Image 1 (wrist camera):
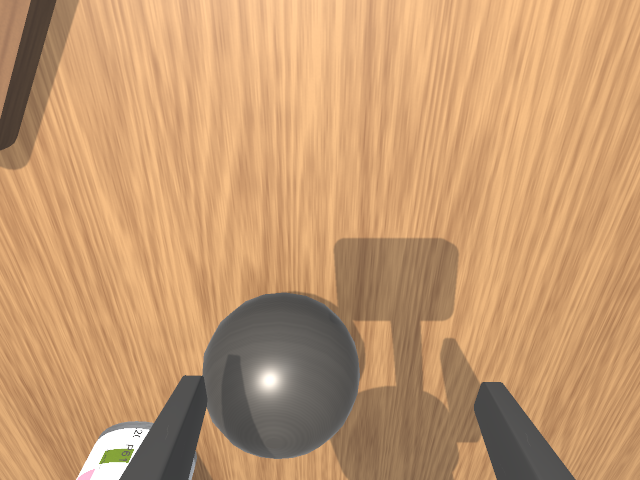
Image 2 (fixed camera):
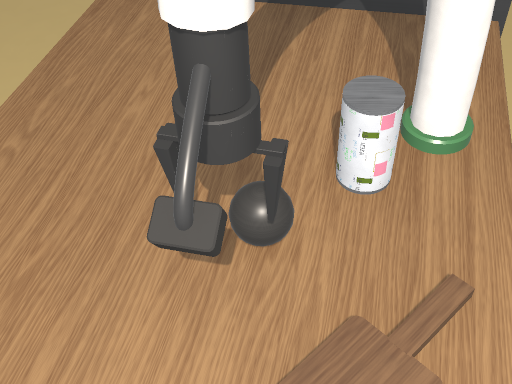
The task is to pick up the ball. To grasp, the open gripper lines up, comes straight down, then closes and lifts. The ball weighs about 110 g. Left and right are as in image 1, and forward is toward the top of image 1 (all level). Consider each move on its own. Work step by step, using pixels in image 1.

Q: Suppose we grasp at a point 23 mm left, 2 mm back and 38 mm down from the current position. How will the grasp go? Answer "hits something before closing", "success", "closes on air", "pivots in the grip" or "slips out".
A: Open fingertips: (171, 313) and (385, 318)
Their height above the table: 40 mm
Way in: clear.
The fingers overlap it by 15 mm from their tips.
They meet a corner or a slope.
That's too steep for friction to hold.
Answer: slips out

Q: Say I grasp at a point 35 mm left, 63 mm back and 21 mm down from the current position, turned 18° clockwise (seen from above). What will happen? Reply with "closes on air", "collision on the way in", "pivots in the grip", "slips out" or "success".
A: Open fingertips: (157, 427) and (345, 468)
Their height above the table: 56 mm
Way in: clear.
The fingers overlap it by 7 mm from their tips.
They meet a corner or a slope.
That's too steep for friction to hold.
Answer: slips out
